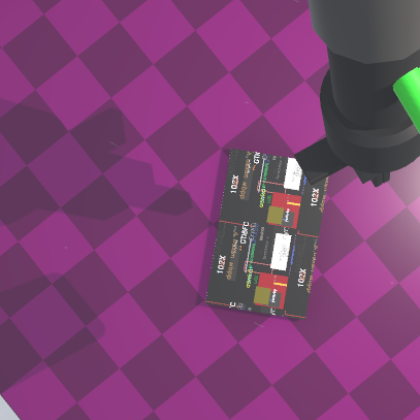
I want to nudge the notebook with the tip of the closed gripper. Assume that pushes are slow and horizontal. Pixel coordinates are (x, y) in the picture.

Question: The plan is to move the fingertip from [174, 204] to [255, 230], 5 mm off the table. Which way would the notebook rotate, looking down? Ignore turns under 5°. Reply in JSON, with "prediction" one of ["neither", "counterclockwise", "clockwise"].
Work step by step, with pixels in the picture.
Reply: In the picture, it goes mostly right.
The center of mass is at [268, 233].
The push's line passes through the center of mass.
Pushing right, through the center of mass, slides it with almost no turn.
Answer: {"prediction": "neither"}
